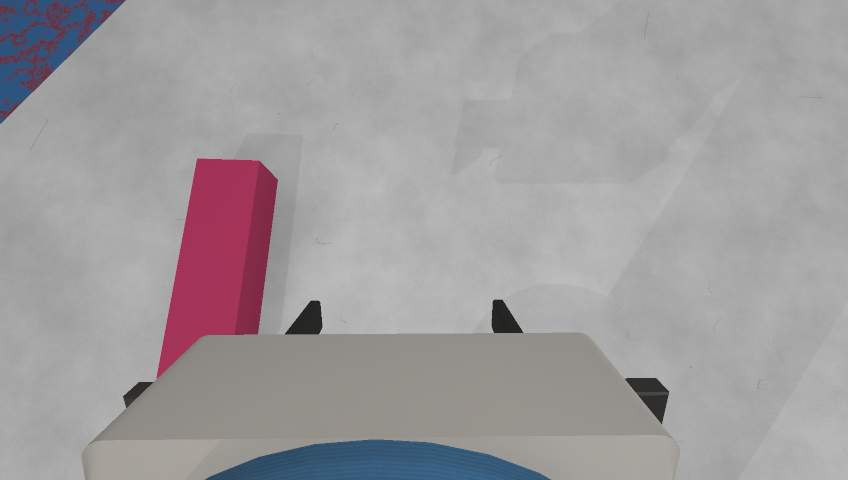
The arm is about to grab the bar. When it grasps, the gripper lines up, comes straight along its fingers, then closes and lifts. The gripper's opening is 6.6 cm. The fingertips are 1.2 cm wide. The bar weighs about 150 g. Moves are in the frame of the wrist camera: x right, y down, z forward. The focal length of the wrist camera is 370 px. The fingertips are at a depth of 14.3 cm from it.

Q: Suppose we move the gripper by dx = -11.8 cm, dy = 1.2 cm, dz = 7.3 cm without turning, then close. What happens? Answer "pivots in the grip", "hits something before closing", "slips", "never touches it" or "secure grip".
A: secure grip

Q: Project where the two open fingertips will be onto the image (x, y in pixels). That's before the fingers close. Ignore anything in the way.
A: (153, 309) and (266, 308)

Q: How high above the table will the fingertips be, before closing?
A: 2.7 cm

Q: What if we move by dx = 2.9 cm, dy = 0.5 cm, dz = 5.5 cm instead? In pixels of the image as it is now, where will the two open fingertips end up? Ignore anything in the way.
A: (403, 303) and (526, 303)

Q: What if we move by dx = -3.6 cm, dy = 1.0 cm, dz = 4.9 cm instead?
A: (277, 315) and (404, 314)

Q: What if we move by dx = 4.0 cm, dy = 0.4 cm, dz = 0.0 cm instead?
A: (424, 324) and (594, 323)

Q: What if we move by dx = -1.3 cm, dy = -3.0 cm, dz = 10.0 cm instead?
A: (343, 238) and (443, 237)

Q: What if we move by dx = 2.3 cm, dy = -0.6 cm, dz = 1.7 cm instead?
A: (384, 292) and (536, 291)

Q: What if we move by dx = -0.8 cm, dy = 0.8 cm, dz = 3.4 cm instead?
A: (324, 316) and (462, 315)

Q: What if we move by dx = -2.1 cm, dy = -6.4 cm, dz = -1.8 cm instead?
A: (243, 134) and (439, 134)
